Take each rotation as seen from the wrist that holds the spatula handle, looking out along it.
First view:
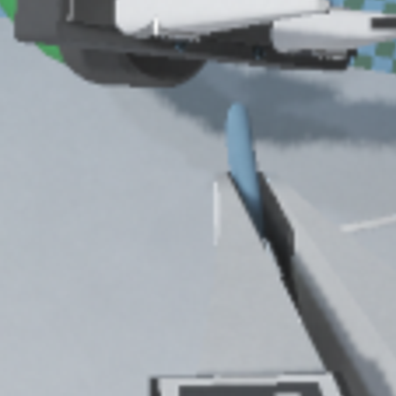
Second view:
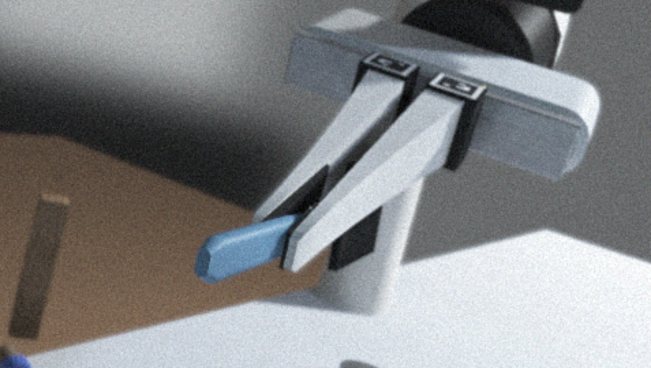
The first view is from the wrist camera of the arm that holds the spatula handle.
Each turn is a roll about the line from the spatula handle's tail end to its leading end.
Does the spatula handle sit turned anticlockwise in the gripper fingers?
no
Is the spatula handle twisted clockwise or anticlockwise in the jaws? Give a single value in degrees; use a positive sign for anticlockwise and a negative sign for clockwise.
-8.6
